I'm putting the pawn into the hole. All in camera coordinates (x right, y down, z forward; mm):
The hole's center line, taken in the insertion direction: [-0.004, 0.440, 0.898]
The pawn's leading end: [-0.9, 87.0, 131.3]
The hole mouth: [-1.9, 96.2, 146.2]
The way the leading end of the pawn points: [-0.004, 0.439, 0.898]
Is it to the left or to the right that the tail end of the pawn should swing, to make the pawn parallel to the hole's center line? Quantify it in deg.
0 degrees

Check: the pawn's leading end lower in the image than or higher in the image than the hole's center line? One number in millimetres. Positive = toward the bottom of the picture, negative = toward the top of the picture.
-2

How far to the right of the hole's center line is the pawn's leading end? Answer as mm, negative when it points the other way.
1
